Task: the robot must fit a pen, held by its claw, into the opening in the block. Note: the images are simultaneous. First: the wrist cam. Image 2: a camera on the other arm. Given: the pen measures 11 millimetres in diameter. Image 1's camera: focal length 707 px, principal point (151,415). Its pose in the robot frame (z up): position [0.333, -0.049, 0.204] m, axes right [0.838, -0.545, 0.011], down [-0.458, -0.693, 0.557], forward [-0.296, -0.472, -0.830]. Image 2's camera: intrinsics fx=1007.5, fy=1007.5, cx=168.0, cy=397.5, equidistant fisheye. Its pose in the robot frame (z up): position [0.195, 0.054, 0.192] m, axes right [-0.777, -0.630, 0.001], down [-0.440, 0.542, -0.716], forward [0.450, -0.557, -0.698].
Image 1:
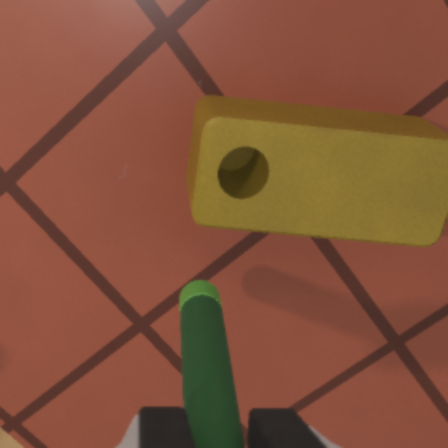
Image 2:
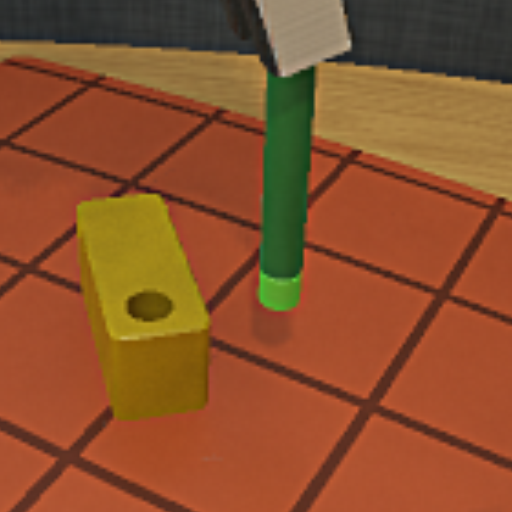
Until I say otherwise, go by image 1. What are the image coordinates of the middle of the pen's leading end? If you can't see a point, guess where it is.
(199,298)
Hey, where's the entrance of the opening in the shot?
(243,173)
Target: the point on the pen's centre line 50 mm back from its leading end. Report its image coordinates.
(208,389)
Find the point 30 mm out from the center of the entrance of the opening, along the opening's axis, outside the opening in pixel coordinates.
(260,212)
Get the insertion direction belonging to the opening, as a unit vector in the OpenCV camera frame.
[-0.01, -0.56, 0.83]
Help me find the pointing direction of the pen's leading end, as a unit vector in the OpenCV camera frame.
[0.02, -0.52, 0.85]
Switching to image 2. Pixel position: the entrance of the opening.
(149,306)
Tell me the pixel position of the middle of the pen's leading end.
(279,299)
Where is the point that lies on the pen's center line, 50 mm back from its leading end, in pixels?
(288,136)
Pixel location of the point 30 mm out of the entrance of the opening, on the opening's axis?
(148,210)
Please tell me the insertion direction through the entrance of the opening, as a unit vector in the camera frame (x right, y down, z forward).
[0.00, 0.72, 0.70]
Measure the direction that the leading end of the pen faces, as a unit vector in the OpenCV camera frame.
[0.03, 0.69, 0.73]
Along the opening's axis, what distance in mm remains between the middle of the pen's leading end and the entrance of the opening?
1.8 mm
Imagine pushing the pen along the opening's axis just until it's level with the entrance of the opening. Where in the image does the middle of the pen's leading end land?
(278,304)
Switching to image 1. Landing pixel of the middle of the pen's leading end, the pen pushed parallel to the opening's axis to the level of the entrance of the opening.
(199,295)
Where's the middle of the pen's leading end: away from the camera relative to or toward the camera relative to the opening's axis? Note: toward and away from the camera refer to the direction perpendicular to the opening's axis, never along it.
away
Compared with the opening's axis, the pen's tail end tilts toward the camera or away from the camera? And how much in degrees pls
toward, 2.7°
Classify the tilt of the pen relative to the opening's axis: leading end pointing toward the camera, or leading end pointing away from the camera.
away
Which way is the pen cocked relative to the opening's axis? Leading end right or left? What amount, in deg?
right, 1.0°
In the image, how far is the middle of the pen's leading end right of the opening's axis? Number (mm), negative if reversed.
-18.8
